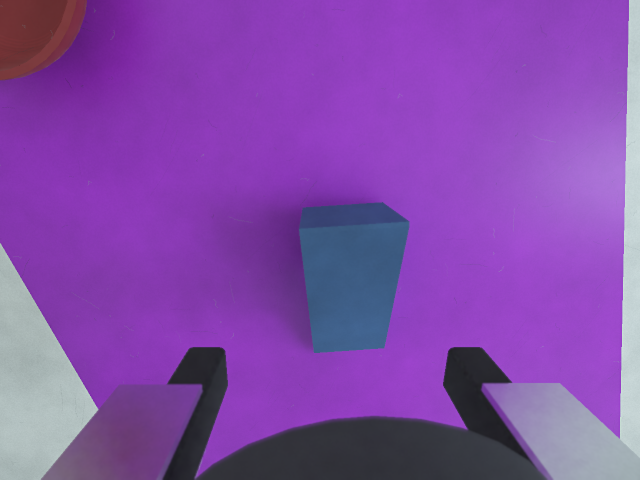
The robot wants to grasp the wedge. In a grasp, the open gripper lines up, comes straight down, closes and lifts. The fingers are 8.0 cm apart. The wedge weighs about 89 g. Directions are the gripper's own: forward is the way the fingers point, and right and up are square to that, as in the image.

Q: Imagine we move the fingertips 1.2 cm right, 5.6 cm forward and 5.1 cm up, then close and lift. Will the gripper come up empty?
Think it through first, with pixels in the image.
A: Open fingertips: (275, 203) and (434, 206)
Their height above the table: 1.1 cm
Way in: clear.
The fingers overlap it by 3.6 cm from their tips.
Width at the pads: 4.2 cm
Once gripped, the pads press on it head-on.
Weight: about 89 g
Center of mass: (348, 270), 3.0 cm horizontally from the middle of where it's gripped
The pads can hold that.
Answer: No

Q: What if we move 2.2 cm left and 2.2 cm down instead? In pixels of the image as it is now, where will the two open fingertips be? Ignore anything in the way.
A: (174, 413) and (380, 411)

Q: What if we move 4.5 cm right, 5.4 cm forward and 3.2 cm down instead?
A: (335, 349) and (473, 349)
